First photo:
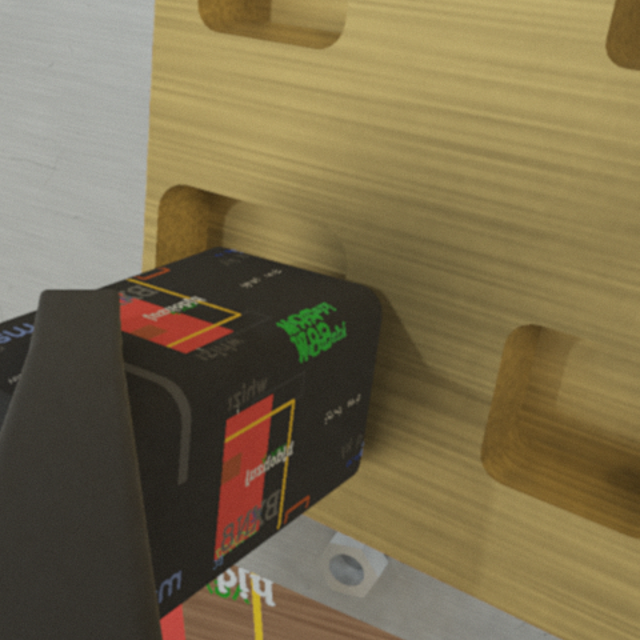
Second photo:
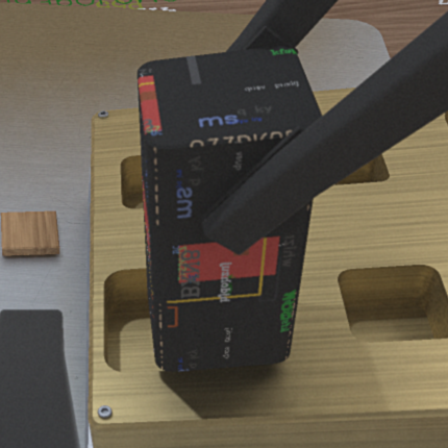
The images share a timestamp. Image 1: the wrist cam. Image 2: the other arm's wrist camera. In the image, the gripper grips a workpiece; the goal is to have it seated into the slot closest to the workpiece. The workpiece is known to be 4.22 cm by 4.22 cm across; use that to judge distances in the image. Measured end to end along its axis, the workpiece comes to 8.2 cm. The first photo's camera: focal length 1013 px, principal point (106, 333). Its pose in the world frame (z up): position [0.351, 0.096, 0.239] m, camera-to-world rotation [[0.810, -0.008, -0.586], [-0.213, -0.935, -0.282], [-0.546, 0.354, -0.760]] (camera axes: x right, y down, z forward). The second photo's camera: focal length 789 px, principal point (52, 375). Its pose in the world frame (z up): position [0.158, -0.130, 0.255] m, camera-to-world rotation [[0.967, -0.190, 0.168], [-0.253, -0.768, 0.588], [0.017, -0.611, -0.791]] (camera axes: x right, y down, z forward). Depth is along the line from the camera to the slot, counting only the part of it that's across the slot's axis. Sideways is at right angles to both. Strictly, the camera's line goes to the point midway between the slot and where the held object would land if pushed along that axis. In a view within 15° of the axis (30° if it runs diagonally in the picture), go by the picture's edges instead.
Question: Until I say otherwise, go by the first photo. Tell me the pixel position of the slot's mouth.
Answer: (239, 307)
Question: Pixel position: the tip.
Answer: (280, 360)
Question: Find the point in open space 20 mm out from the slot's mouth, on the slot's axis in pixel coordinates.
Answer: (182, 336)
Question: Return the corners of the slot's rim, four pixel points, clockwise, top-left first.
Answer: (159, 177), (352, 231), (321, 441), (149, 367)
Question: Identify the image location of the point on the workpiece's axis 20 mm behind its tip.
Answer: (225, 389)
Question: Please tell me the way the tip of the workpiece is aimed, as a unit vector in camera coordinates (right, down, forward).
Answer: [0.66, -0.26, 0.70]
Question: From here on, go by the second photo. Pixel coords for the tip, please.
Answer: (215, 321)
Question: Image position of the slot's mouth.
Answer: (173, 315)
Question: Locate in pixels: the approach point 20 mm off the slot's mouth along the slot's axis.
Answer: (172, 273)
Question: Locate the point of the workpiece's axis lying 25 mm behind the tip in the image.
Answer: (217, 263)
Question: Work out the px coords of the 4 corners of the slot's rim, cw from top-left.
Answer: (103, 270), (236, 261), (252, 366), (103, 373)
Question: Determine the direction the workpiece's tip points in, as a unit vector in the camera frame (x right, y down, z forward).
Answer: [0.13, 0.65, 0.75]
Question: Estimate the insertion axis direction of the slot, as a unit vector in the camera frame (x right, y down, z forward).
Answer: [0.13, 0.61, 0.78]
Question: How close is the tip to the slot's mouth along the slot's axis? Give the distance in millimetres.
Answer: 3.5 mm
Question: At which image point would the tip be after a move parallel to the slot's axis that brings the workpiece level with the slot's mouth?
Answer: (214, 327)
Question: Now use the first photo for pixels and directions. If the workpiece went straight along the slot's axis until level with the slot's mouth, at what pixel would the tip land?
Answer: (289, 355)
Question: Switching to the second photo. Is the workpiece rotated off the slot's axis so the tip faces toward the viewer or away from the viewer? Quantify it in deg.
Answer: 3 degrees toward
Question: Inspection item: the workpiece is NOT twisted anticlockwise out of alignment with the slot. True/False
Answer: False
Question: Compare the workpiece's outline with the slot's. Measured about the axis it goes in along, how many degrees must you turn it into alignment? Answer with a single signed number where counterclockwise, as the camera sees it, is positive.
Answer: -2 degrees
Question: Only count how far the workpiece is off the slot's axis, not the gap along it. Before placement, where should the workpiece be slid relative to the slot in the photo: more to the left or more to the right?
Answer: It should be slid more to the left.
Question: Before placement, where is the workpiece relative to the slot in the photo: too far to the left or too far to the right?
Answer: It's too far to the right.
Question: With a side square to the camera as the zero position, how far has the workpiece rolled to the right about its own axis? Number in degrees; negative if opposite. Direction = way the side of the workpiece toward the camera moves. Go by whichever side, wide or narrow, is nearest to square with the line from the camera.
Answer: 9
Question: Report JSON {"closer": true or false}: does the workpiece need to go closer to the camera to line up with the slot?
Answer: {"closer": false}
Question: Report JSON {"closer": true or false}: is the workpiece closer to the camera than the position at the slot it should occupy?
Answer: {"closer": true}
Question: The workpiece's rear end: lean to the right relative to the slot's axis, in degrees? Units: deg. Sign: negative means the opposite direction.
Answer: 0
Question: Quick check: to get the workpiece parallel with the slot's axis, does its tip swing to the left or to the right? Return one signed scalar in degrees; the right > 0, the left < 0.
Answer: 0
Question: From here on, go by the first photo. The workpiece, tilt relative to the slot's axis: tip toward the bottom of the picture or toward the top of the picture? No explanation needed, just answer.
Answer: Down
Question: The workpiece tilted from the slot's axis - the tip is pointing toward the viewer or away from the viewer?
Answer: Away
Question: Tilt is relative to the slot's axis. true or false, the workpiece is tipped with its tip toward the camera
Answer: false
